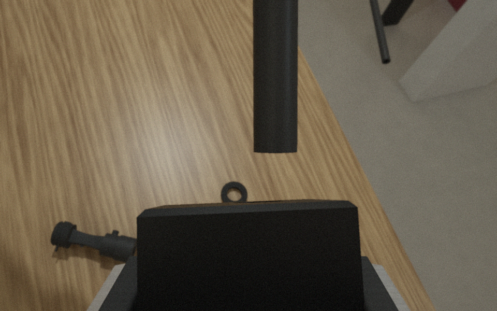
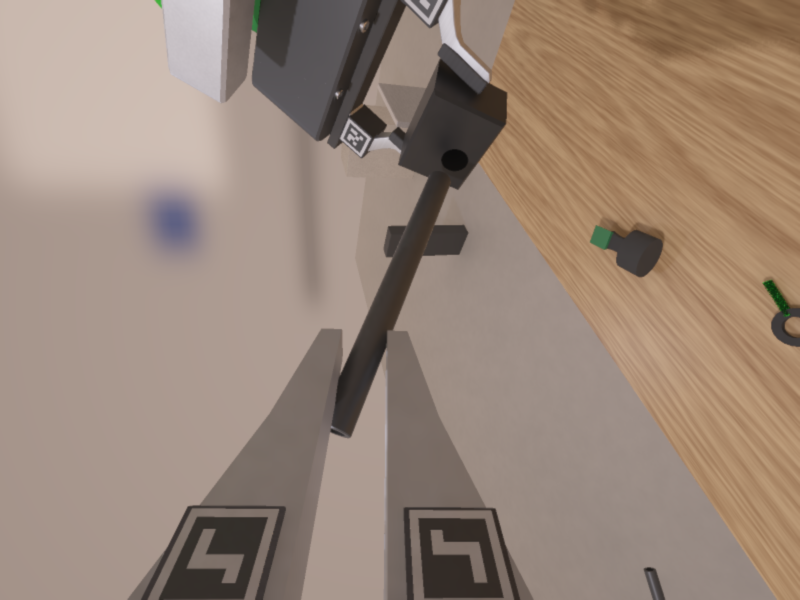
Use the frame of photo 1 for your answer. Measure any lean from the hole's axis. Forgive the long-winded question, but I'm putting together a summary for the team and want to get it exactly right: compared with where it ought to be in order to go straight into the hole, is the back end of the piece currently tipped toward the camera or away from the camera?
Toward
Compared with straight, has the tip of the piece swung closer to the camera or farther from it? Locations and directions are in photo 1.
farther
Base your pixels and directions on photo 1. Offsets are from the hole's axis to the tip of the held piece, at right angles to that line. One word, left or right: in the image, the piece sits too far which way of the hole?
right
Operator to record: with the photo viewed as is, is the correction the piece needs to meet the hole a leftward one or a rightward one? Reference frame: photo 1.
Leftward
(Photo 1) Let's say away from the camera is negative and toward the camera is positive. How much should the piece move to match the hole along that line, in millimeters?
-4 mm
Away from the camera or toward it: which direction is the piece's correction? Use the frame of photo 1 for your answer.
Away from the camera.
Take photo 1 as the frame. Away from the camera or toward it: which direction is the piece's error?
Toward the camera.
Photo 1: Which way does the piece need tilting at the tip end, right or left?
Right
